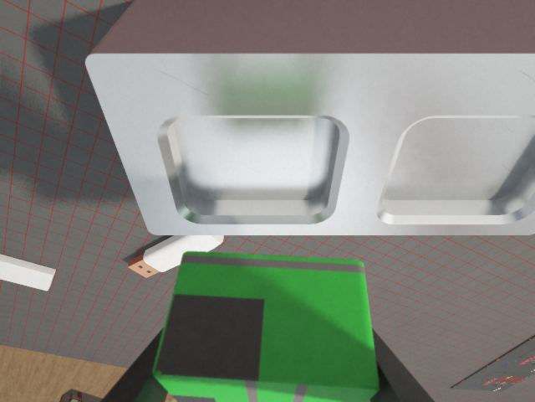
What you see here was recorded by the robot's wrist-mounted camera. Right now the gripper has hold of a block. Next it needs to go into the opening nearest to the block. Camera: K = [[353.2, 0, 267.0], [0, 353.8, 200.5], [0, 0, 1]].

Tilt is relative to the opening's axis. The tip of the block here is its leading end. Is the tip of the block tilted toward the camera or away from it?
toward
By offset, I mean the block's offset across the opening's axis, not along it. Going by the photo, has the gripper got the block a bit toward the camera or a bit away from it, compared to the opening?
A bit away from the camera, 5.5 mm.
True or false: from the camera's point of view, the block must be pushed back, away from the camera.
False
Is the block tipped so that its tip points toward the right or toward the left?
Its tip points toward the right.
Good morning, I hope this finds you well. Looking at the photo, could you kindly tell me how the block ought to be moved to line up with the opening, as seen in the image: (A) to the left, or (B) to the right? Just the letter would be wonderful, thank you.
A
